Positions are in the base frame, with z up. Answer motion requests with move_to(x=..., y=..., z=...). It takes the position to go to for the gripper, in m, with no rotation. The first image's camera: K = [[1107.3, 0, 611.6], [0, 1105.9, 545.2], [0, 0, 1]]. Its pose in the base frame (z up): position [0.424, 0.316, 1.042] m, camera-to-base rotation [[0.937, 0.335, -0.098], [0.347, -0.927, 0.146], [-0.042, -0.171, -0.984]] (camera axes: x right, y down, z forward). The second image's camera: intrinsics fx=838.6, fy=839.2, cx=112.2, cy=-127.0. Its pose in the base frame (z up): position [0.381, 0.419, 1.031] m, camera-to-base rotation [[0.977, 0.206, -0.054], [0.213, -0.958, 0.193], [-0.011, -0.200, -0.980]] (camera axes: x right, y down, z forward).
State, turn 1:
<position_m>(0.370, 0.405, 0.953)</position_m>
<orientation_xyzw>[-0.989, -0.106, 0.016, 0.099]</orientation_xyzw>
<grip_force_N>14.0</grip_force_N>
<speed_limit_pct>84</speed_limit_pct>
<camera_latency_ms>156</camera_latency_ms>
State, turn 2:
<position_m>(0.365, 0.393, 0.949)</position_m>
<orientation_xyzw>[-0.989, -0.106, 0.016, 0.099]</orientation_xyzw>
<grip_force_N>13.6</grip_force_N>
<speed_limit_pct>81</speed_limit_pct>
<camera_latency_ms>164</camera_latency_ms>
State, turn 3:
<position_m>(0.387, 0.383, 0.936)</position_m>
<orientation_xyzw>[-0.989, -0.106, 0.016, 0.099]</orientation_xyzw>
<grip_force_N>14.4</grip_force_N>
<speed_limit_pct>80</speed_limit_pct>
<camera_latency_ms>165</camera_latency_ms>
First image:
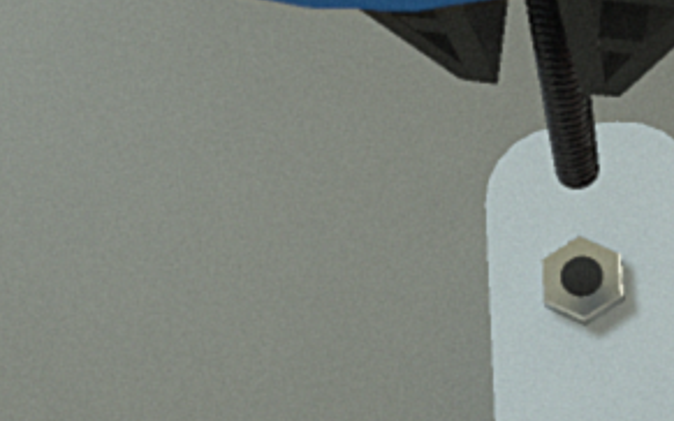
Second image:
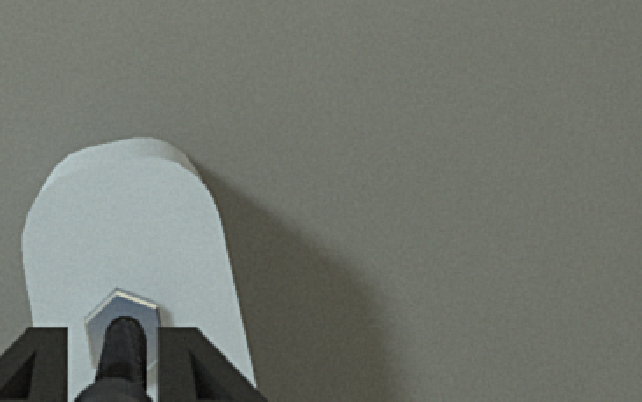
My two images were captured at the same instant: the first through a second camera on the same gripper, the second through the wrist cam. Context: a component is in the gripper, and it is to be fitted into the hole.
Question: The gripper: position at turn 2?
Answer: (0.365, 0.393, 0.949)
